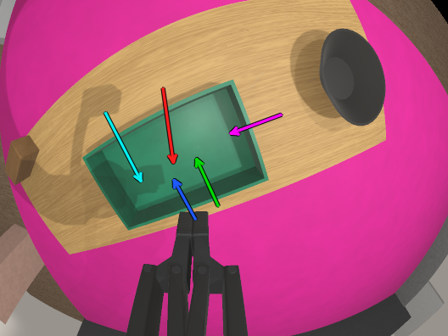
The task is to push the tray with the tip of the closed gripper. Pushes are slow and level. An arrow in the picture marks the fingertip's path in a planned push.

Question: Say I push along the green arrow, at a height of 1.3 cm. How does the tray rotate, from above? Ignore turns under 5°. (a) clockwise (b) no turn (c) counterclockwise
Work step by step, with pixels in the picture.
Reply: The push goes from (218, 205) to (196, 159).
In the picture, it goes mostly up.
The center of mass is at (173, 159).
The push's line passes right of the center of mass.
Pushing up, right of the center of mass, turns it counterclockwise.
Answer: c
